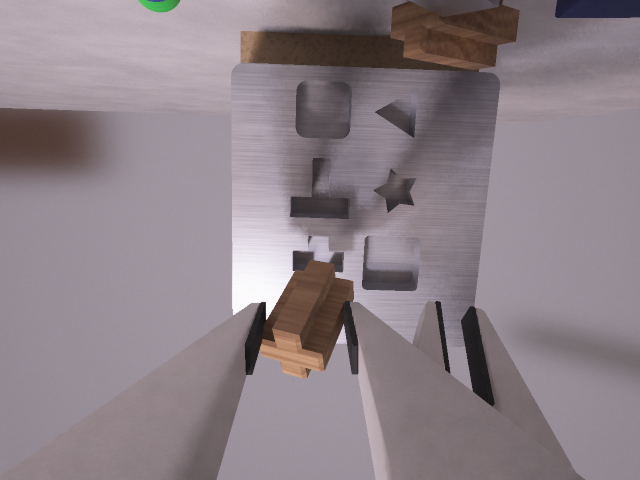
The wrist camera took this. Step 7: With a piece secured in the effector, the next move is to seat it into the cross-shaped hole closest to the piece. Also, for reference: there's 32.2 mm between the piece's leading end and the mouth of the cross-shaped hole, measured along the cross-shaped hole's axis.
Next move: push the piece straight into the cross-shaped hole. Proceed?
Not yet. Swing the piece's rear end 21° right and 28° closer to the camera, pivoting on its leading end. Roll it 2° clockwise, as seen from its rear end. Shift the piece 2.9 mm left. Then guide it straight in.
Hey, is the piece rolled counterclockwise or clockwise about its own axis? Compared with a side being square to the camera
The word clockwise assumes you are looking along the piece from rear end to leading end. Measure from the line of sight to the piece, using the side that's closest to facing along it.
Counterclockwise
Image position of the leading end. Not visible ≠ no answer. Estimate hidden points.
(325, 281)
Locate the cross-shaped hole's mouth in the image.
(318, 261)
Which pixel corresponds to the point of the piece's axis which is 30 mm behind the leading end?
(295, 342)
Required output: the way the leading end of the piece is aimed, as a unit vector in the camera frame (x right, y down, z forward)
[0.34, -0.62, 0.71]
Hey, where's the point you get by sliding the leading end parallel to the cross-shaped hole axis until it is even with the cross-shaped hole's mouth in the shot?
(324, 260)
